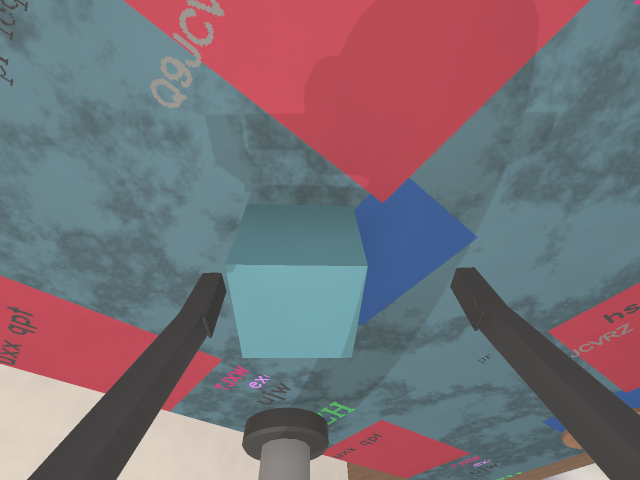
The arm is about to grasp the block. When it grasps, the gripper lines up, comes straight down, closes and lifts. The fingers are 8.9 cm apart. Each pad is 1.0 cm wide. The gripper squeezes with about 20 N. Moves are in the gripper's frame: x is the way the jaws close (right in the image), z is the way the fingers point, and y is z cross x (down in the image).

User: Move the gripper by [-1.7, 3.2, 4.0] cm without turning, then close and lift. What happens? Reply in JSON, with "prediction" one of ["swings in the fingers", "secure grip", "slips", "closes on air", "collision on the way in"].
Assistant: {"prediction": "secure grip"}

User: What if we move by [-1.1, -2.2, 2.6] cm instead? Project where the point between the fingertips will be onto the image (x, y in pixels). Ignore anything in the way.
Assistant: [309, 198]

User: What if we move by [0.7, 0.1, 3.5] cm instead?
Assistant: [348, 231]

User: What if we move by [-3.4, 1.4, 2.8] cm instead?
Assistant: [265, 263]

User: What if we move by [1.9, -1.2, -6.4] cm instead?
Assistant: [469, 464]

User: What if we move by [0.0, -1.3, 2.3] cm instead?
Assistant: [336, 220]

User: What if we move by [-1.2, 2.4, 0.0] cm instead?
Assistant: [310, 320]

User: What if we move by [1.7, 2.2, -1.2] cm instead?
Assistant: [381, 340]
